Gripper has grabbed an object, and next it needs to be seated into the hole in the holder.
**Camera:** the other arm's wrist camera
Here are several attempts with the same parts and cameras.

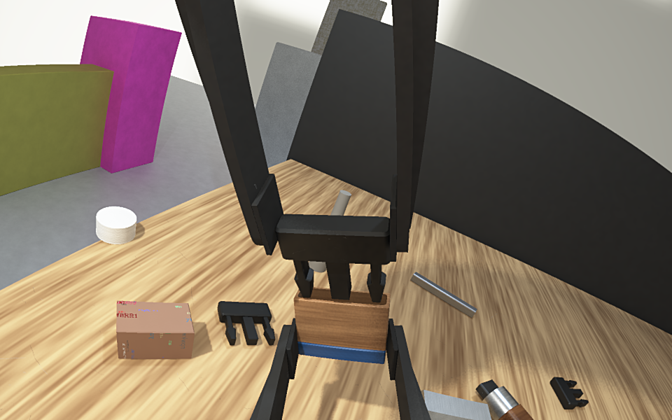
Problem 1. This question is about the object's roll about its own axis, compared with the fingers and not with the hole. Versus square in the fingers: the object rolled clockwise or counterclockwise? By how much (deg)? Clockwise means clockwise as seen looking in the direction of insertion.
0 degrees

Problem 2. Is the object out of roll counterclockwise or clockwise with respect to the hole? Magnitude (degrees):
0 degrees

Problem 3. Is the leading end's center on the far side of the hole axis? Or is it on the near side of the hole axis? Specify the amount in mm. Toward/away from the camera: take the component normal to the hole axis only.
2.9 mm to the near side

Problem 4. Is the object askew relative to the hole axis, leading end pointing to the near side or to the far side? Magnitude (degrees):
18 degrees to the far side

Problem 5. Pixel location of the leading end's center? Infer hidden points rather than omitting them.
x=341, y=293

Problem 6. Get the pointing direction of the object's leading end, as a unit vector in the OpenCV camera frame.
[0.10, 0.79, 0.60]

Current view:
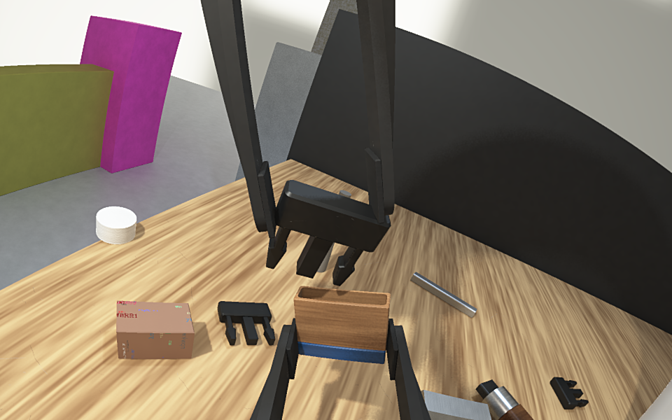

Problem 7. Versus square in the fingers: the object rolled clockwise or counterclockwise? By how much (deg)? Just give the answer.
6 degrees clockwise

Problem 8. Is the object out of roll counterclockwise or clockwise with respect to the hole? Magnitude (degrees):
16 degrees counterclockwise

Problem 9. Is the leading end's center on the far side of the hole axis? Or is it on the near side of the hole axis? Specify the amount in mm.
2.1 mm to the far side

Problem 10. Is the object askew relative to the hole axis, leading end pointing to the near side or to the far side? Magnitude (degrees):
19 degrees to the far side

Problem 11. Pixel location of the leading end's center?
x=304, y=271

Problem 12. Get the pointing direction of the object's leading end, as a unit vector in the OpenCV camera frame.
[-0.39, 0.74, 0.55]

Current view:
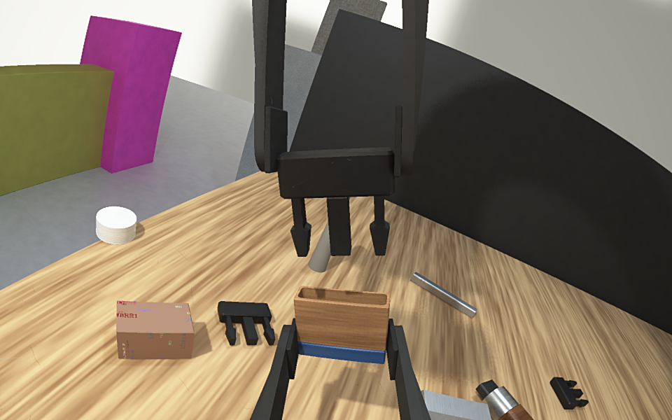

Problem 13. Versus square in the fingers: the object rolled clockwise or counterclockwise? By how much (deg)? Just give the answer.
5 degrees counterclockwise

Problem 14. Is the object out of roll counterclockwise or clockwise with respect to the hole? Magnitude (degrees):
5 degrees counterclockwise

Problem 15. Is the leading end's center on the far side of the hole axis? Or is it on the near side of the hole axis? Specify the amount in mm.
7.0 mm to the near side

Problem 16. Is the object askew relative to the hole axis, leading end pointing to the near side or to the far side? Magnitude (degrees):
0 degrees

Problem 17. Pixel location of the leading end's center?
x=341, y=252

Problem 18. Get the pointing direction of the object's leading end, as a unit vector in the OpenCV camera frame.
[0.06, 0.94, 0.33]

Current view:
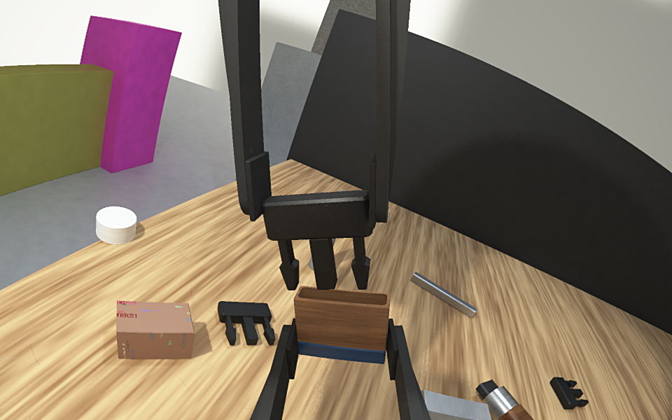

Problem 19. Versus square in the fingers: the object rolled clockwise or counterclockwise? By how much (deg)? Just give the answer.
2 degrees counterclockwise

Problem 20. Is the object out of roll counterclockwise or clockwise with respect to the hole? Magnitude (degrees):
2 degrees counterclockwise

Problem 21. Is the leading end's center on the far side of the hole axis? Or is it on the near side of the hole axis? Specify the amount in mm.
3.3 mm to the near side

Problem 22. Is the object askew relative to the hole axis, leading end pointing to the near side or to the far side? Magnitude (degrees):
0 degrees

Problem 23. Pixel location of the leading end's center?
x=327, y=285

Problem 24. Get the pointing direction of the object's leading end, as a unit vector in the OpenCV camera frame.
[0.11, 0.94, 0.34]

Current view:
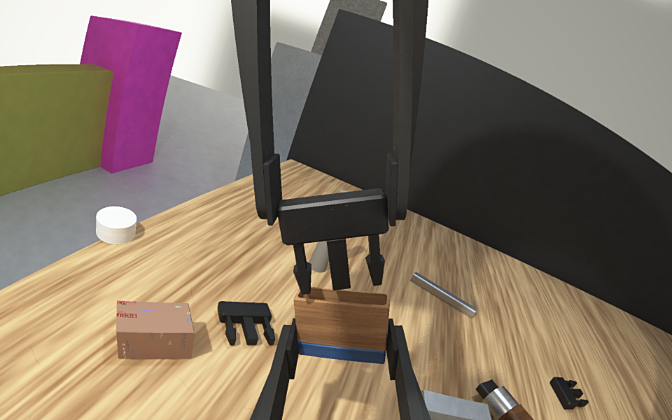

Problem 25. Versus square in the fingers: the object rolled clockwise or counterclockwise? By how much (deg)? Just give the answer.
6 degrees counterclockwise

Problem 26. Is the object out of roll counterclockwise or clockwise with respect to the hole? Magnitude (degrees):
14 degrees counterclockwise

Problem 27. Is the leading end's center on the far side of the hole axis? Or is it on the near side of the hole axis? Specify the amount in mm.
2.5 mm to the near side

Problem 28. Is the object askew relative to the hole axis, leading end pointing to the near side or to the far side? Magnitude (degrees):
1 degree to the far side

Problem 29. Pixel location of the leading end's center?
x=341, y=285

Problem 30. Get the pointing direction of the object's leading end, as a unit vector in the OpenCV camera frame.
[0.10, 0.93, 0.35]

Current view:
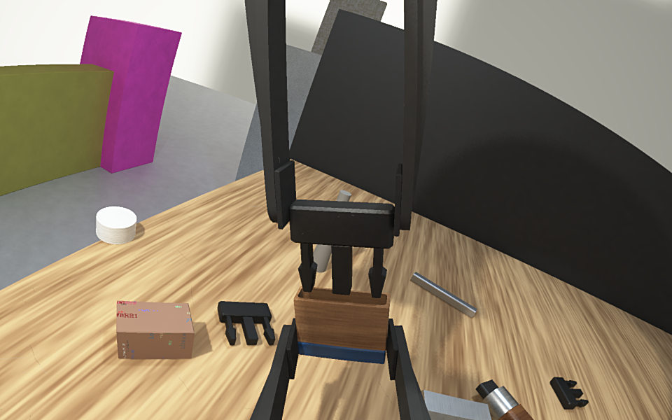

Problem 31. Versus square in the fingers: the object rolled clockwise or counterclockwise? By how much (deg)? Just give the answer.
0 degrees

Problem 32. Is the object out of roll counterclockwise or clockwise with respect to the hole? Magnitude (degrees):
0 degrees

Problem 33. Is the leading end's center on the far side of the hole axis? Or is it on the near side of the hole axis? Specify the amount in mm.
0.0 mm

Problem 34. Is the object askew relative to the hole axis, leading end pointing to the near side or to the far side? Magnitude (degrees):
0 degrees

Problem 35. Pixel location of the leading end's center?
x=342, y=290

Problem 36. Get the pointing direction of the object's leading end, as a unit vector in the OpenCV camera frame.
[0.01, 0.94, 0.33]

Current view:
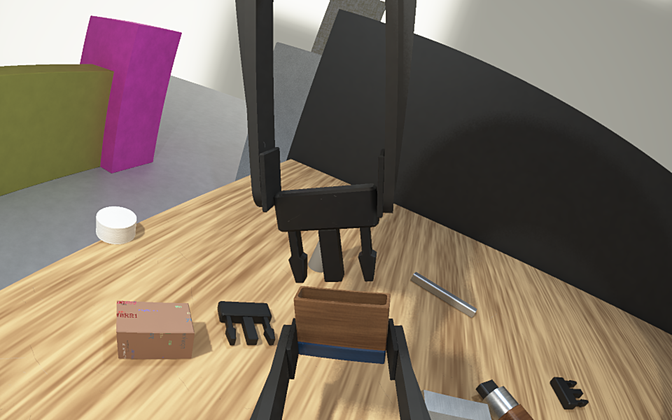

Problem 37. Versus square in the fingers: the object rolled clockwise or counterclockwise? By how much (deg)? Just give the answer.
0 degrees

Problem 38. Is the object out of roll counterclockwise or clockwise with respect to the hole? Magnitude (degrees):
1 degree counterclockwise

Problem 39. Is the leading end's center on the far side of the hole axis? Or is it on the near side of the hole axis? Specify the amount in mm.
1.2 mm to the far side

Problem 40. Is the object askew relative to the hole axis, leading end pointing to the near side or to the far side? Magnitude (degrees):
6 degrees to the near side

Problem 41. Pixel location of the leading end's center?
x=334, y=278

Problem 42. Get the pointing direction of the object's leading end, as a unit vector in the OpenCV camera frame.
[0.11, 0.97, 0.23]

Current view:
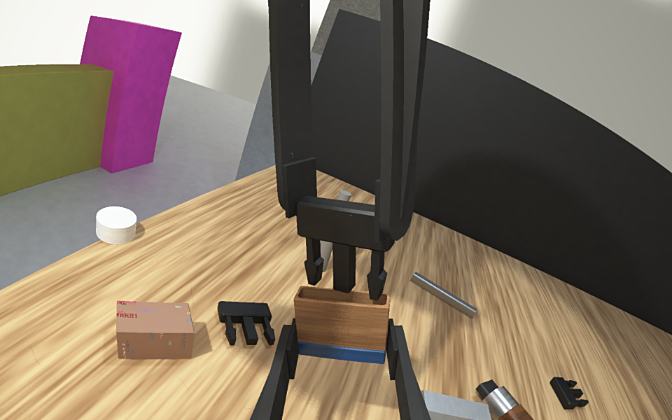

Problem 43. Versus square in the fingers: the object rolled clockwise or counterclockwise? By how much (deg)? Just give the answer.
12 degrees counterclockwise

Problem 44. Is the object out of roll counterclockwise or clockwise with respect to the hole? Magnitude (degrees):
15 degrees clockwise

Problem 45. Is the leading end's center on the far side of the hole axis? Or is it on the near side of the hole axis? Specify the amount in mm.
3.4 mm to the far side

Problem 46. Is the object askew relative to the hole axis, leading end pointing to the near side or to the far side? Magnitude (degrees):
0 degrees

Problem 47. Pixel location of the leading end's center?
x=344, y=288

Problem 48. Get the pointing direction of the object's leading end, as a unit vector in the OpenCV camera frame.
[0.01, 0.94, 0.33]
